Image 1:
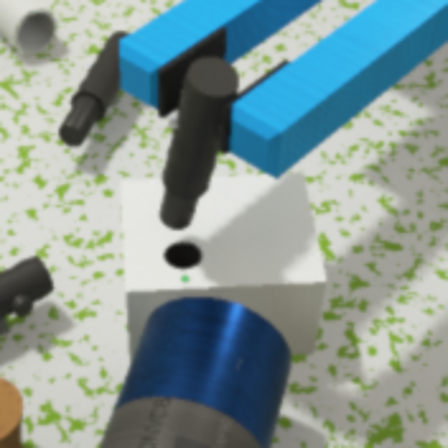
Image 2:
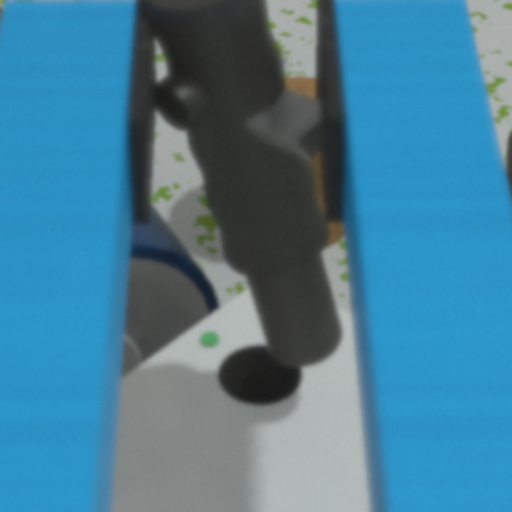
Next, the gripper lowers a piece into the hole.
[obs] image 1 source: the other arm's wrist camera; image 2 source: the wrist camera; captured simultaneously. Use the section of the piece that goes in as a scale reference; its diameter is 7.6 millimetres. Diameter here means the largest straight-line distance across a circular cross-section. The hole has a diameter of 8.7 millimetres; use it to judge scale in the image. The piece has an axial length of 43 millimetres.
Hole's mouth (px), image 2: [260, 374]

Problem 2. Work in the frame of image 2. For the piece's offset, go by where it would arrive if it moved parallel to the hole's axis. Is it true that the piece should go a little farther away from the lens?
Yes

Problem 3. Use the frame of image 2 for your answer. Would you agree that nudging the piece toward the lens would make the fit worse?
Yes
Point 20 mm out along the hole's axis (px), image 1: [183, 187]
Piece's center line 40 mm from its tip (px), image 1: [211, 87]
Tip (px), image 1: [175, 216]
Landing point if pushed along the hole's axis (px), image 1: [175, 239]
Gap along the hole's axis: 7 mm

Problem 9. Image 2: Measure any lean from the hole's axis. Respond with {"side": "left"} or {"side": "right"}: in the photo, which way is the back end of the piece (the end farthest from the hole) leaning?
{"side": "left"}
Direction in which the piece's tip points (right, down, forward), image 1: [-0.16, 0.47, 0.87]
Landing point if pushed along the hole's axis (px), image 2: [305, 392]
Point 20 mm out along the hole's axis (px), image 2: [259, 221]

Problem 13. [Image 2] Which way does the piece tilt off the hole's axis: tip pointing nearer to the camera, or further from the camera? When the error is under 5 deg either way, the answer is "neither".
neither
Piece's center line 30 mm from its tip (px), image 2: [233, 97]
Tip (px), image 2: [305, 340]
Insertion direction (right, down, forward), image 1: [0.00, 0.62, 0.79]
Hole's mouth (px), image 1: [182, 255]

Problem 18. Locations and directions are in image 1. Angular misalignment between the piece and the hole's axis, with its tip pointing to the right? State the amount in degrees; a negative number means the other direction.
-9.4

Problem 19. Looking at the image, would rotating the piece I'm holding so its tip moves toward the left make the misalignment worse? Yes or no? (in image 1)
Yes
